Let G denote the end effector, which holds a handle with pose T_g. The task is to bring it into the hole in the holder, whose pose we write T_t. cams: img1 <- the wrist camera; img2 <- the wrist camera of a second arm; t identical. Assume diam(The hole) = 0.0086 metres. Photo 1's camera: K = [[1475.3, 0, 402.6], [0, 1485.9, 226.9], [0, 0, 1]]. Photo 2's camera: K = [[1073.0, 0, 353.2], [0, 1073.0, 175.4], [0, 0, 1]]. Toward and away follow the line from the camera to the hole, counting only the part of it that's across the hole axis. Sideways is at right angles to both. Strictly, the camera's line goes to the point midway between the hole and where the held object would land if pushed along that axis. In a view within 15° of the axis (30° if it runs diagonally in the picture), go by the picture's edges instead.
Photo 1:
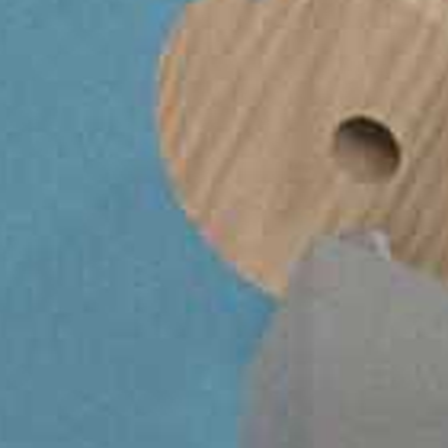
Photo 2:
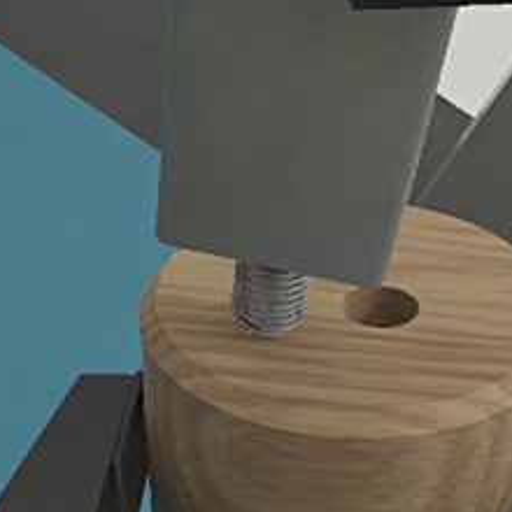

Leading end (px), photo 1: (362, 254)
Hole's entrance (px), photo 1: (365, 150)
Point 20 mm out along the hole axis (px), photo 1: (297, 231)
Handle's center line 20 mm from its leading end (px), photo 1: (365, 346)
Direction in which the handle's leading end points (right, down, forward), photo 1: [-0.04, -0.47, 0.88]
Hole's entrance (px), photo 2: (380, 306)
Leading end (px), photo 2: (268, 307)
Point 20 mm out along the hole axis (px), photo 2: (388, 136)
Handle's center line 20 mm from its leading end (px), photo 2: (291, 175)
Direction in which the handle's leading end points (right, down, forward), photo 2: [-0.16, 0.69, 0.71]
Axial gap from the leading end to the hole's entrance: 1.9 mm
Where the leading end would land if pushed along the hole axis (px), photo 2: (268, 323)
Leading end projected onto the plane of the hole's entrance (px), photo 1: (367, 246)
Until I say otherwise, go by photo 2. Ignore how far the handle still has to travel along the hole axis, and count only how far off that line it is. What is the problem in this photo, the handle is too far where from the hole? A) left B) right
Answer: A
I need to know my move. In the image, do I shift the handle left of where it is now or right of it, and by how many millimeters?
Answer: Right of it, 11.9 mm
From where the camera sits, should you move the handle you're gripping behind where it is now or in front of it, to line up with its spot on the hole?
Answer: Behind
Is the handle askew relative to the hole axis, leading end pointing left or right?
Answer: Left
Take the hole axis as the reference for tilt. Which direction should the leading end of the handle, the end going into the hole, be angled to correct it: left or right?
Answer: right
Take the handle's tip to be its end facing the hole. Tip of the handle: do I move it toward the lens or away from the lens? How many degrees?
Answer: Toward the lens, 21°
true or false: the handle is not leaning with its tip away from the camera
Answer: false
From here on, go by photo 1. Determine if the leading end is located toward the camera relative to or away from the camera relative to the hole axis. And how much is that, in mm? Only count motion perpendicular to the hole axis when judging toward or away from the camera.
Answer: 10.3 mm away
